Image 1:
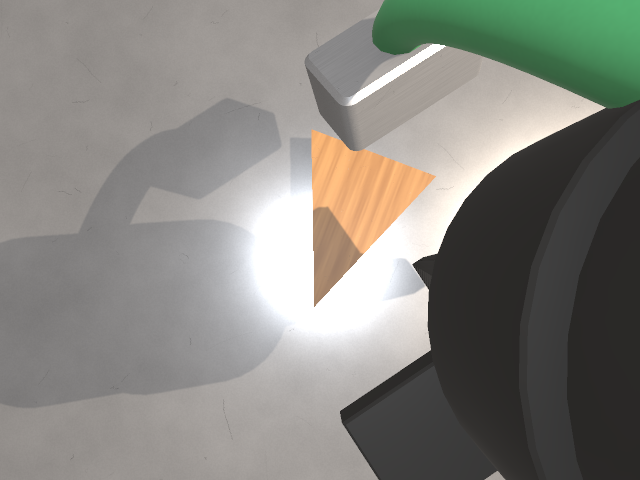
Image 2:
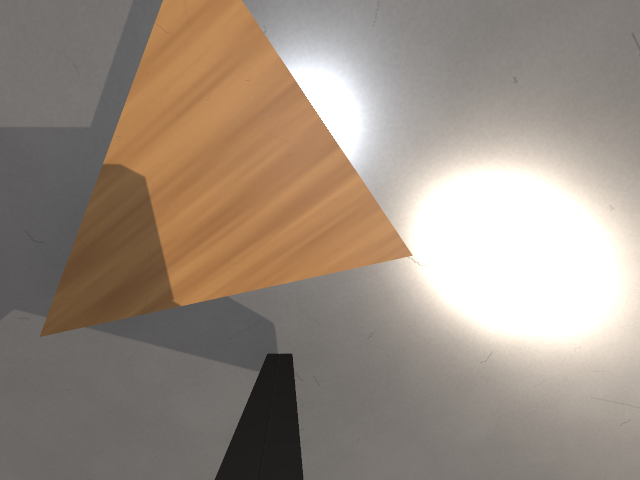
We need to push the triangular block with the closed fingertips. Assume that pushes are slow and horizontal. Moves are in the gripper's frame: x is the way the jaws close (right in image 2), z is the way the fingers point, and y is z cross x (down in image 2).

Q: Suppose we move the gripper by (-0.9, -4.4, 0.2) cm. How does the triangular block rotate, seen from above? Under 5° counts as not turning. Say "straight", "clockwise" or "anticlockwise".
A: straight

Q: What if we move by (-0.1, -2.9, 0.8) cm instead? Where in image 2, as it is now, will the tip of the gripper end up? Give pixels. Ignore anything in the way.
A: (277, 265)
